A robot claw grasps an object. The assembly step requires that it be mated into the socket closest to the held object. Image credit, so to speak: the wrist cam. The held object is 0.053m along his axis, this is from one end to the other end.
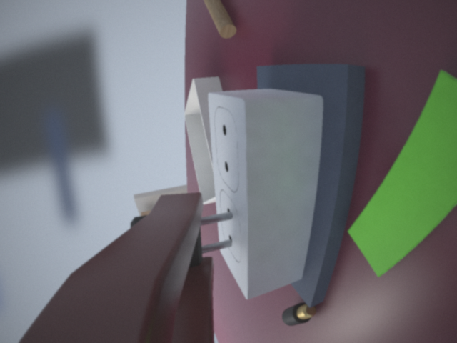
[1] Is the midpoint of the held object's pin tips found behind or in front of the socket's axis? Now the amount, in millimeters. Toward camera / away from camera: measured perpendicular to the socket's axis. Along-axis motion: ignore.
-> Hard to tell from this view: probably between 10.0 mm in front and 0.0 mm. I'd look again from closer, or from another side.
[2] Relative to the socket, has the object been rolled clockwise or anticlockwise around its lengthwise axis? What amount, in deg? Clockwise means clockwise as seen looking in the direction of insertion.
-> 0.0 degrees
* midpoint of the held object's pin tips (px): (231, 229)
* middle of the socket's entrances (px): (229, 226)
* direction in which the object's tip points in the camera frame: [0.93, -0.13, 0.35]
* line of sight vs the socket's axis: 75.1 degrees
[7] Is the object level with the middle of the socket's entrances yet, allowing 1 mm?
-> yes
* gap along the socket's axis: 0.8 mm
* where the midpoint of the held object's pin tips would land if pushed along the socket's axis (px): (232, 229)
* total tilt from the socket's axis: 3.9 degrees
